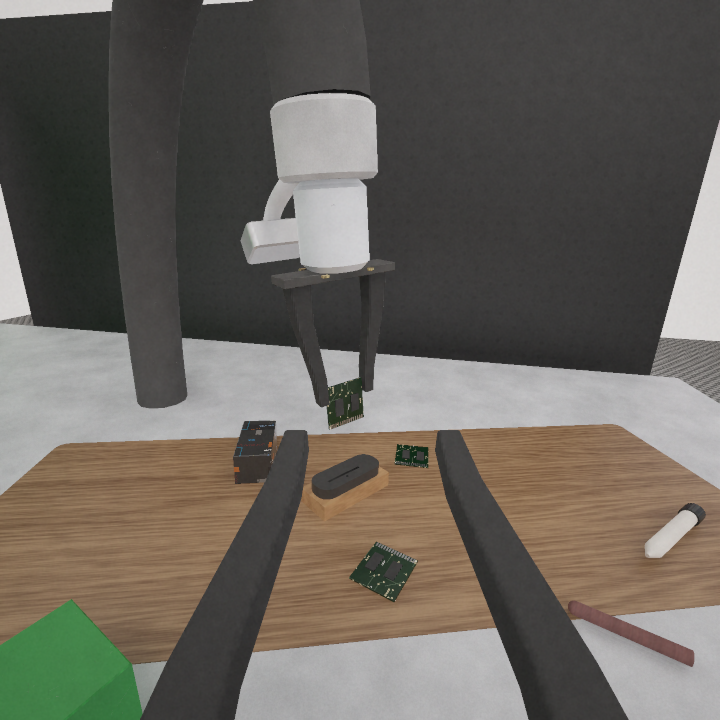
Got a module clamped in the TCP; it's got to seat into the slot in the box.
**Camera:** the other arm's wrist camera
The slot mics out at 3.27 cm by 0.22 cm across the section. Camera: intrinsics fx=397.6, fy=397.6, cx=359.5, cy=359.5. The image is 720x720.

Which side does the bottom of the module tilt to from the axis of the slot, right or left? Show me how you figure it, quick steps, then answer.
Bottom at (346, 423)
30 mm back along its center line: (344, 390)
If it were straight, that would be at (347, 388)
The difference has a component of 3.2 px left
At about 1.28 px/mm, that's 3.2 / 1.28 = 2.5 mm
Its tail end leans asin(2.5 / 30) = 5° that way, so its bottom points right
So: Right
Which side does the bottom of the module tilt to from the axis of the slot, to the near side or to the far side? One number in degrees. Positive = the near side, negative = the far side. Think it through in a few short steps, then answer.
Bottom at (346, 423)
30 mm back along its center line: (344, 390)
If it were straight, that would be at (347, 388)
The difference has a component of 1.1 px to the near side
At about 0.49 px/mm, that's 1.1 / 0.49 = 2.2 mm
Its tail end leans asin(2.2 / 30) = 4° that way, so its bottom points to the far side
So: -4
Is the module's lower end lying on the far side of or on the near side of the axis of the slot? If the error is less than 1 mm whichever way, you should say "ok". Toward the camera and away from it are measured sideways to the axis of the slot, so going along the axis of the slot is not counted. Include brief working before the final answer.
Bottom at (346, 423), slot at (344, 474)
Gap along the axis ≈ 42.2 mm
Pushed straight in, it lands at (345, 468)
Its miss has a component of 5.9 px to the far side
Scale that way ≈ 0.7 px/mm
Offset = 5.9 / 0.7 = 8.4 mm
So: Far side
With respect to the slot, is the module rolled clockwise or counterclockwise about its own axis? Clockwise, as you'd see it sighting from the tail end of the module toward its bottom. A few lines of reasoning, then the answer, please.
Across its bottom, its midline runs from (329, 429) to (363, 416)
Matched to the slot, that would run from (331, 431) to (361, 415)
So it's rolled about 10° clockwise
So: Clockwise
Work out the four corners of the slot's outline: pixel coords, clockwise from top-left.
(327, 481), (357, 466), (359, 467), (329, 482)
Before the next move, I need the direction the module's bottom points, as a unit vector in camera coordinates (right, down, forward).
[0.05, 0.92, 0.39]
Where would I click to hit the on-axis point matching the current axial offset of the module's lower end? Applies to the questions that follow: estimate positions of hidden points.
(344, 428)
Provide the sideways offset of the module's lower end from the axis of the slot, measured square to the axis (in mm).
8.6
